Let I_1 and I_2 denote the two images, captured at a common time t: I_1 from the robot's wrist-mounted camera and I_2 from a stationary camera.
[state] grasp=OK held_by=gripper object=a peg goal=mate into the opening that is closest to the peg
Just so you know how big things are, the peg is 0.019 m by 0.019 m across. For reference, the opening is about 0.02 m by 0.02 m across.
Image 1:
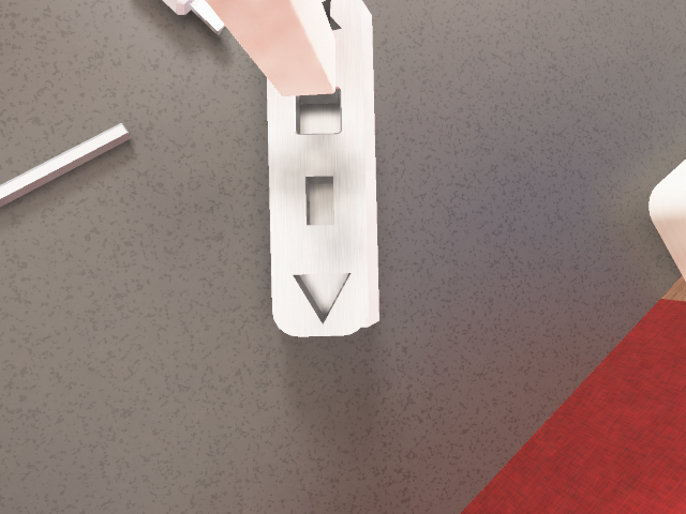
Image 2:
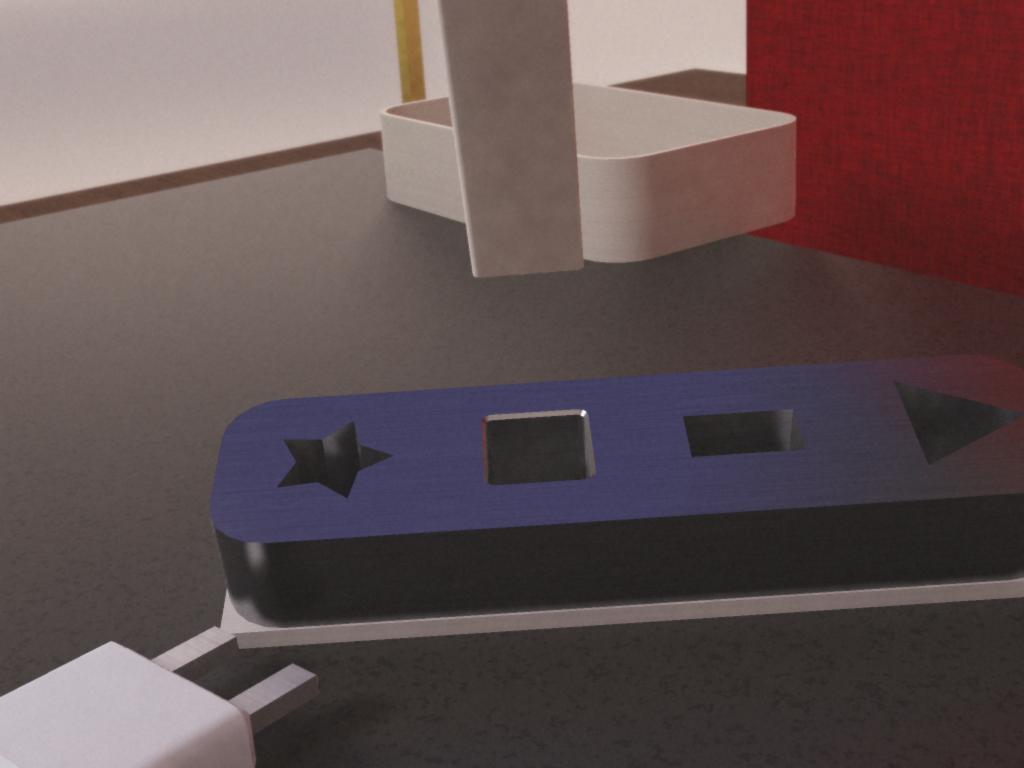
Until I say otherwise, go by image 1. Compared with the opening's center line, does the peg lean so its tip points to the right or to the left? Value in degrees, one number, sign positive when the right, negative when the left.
+9
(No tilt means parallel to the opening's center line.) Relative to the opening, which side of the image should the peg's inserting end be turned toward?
Left
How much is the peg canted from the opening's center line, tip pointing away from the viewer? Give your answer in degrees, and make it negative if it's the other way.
-4
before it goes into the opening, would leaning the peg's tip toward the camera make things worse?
yes
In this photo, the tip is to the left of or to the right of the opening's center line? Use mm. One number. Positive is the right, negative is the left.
-0.4
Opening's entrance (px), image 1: (317, 110)
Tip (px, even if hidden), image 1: (308, 68)
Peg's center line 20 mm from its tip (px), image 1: (292, 39)
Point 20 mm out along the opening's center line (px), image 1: (314, 95)
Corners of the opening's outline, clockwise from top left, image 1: (294, 88), (339, 87), (340, 132), (295, 133)
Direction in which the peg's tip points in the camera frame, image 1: [0.16, 0.03, 0.99]
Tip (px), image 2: (526, 239)
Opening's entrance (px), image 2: (537, 446)
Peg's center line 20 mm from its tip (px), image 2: (517, 147)
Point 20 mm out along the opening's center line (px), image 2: (532, 363)
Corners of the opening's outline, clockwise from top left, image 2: (484, 417), (584, 411), (592, 476), (487, 483)
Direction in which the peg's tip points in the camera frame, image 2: [0.08, 0.68, 0.72]
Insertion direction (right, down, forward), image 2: [0.05, 0.79, 0.61]
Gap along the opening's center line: 47.5 mm
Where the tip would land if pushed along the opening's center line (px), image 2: (537, 447)
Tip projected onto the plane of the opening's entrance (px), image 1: (316, 110)
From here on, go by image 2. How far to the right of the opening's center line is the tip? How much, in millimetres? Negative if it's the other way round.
+0.1
